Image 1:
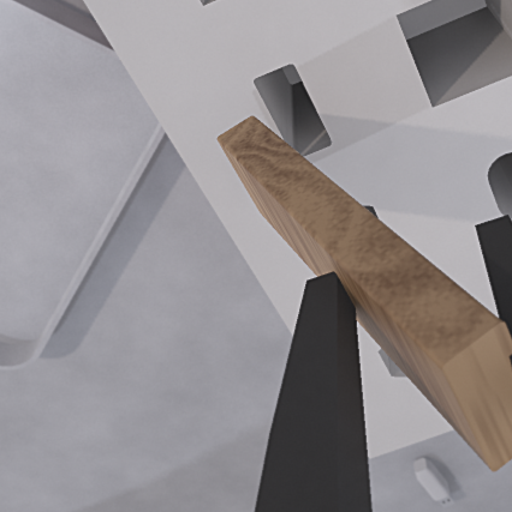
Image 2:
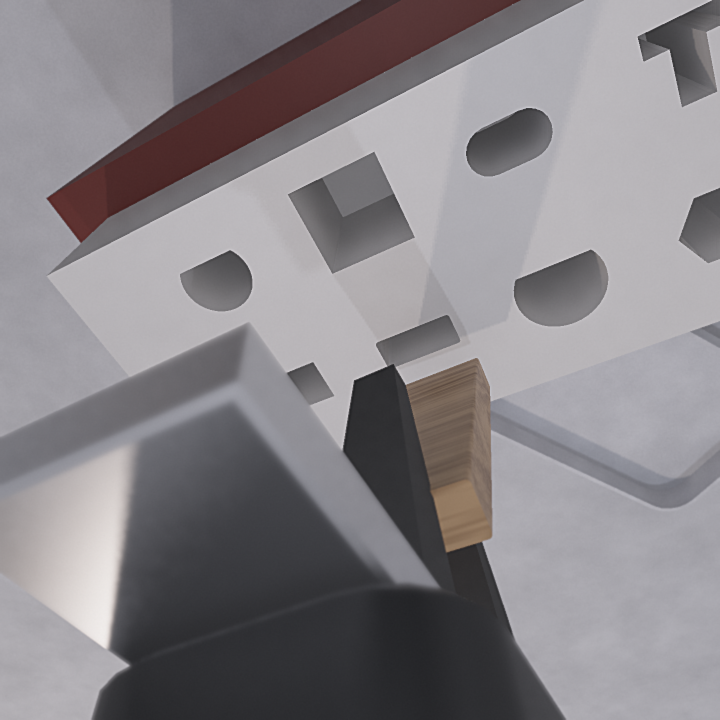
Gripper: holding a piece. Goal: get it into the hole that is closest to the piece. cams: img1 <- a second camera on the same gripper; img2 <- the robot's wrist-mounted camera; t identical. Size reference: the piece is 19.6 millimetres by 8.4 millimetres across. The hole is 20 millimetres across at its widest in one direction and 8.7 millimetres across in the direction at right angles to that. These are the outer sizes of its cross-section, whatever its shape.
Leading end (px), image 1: (257, 166)
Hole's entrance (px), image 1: (293, 113)
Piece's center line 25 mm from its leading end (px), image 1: (309, 216)
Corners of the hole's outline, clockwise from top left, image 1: (252, 79), (293, 62), (333, 144), (294, 160)
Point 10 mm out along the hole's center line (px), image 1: (295, 136)
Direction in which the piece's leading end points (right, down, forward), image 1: [-0.45, -0.35, 0.82]
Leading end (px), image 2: (446, 387)
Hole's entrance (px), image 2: (417, 342)
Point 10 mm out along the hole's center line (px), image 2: (419, 364)
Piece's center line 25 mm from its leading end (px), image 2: (439, 416)
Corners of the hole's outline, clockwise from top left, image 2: (374, 343), (448, 314), (461, 341), (389, 369)
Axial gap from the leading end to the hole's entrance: 0.009 m
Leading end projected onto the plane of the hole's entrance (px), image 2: (444, 366)
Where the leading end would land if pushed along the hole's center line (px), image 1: (258, 143)

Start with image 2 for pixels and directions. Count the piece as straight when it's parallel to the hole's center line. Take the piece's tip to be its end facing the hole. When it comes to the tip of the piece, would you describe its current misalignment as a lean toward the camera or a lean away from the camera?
Away

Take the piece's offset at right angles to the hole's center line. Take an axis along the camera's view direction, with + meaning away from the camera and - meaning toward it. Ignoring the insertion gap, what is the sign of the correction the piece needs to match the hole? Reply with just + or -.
-

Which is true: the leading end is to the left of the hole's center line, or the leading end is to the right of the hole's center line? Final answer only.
Right

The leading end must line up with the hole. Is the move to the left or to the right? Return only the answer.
Left

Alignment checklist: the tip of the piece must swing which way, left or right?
left

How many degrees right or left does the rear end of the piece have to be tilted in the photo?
6° right.

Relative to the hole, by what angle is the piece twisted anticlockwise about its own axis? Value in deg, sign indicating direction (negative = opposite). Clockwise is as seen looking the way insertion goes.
0

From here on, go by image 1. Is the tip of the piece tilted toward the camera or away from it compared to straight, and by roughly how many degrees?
Away from the camera, 9°

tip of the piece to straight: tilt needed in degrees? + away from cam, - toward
-9°

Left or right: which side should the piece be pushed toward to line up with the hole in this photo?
right

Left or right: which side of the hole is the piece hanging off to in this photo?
left
